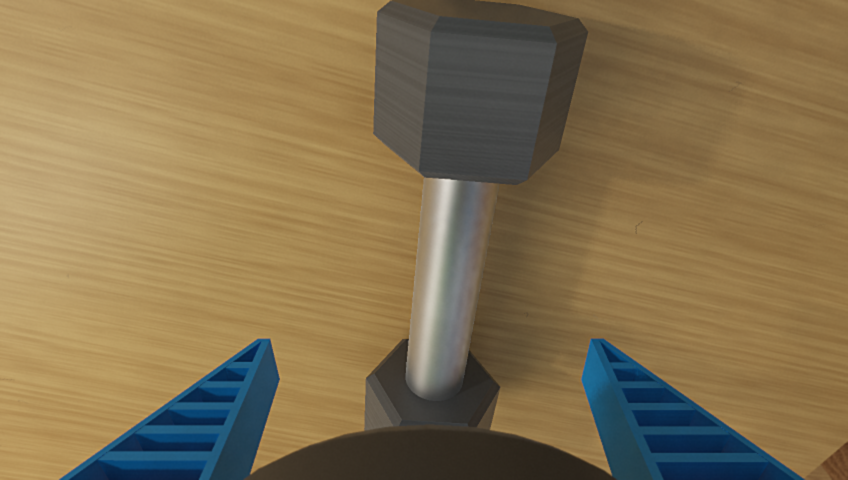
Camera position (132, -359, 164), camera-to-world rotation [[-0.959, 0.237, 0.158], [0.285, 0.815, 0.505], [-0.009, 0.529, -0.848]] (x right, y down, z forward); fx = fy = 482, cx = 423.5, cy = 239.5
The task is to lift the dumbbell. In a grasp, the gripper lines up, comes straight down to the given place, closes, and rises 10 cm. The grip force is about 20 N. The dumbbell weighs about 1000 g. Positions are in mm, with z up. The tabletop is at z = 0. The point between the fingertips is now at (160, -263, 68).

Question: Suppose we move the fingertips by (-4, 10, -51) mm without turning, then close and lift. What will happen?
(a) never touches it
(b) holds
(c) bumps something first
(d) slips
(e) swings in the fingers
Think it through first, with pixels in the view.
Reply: Open fingertips: (333, 276) and (562, 275)
Their height above the table: 17 mm
Way in: clear.
The fingers overlap it by 20 mm from their tips.
Width at the pads: 25 mm
Once gripped, the pads press on it about 5° from head-on.
Weight: about 1000 g
Center of mass: (447, 281), 3 mm horizontally from the middle of where it's gripped
The pads can hold that.
Answer: b

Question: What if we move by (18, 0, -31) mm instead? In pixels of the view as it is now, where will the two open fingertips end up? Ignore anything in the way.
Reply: (250, 303) and (505, 302)

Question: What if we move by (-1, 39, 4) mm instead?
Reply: (328, 453) and (607, 454)
